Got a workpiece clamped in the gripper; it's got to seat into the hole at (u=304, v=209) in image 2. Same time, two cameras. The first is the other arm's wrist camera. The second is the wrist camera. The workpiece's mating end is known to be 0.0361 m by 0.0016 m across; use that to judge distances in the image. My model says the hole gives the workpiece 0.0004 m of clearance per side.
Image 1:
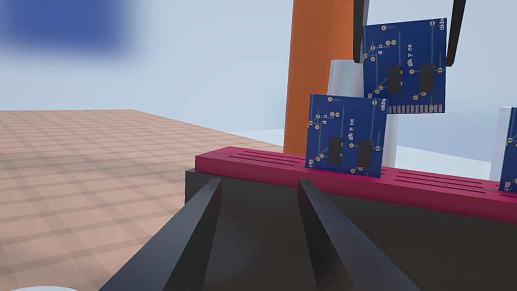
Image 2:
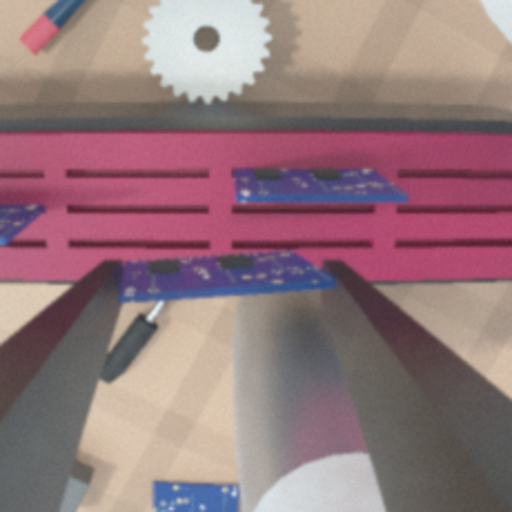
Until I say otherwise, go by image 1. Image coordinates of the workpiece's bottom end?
(403, 113)
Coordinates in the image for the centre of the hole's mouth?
(345, 168)
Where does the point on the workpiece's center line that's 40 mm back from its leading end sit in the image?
(403, 26)
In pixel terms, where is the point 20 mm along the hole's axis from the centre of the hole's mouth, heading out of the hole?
(349, 128)
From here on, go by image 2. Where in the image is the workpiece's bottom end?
(208, 258)
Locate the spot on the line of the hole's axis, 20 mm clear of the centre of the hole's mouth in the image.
(313, 225)
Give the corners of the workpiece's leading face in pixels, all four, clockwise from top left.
(125, 260), (290, 249), (290, 256), (125, 267)
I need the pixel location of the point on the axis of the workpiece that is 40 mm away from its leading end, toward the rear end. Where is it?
(227, 289)
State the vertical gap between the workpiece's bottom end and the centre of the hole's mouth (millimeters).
29.2 mm
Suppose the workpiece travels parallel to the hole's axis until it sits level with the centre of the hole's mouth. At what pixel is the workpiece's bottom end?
(210, 229)
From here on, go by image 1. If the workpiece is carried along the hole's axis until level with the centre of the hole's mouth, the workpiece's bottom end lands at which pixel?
(396, 173)
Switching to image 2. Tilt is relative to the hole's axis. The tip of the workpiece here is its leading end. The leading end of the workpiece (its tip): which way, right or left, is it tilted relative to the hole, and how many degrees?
Left, 6°
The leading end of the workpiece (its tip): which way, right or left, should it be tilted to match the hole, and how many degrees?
Right, 6°
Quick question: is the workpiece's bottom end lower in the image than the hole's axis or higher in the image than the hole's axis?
Lower
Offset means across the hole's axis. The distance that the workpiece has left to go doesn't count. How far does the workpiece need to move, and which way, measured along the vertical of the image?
5.3 mm toward the top
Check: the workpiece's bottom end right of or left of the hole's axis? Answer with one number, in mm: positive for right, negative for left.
-23.8
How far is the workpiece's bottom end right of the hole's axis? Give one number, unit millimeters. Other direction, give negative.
-23.8
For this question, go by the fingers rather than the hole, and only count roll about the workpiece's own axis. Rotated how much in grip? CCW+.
+3°
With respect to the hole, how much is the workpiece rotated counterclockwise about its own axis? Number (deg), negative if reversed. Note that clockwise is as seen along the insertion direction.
3
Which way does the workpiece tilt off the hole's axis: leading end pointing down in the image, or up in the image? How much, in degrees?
Down, 7 deg
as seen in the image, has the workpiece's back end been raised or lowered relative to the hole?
it's been raised.
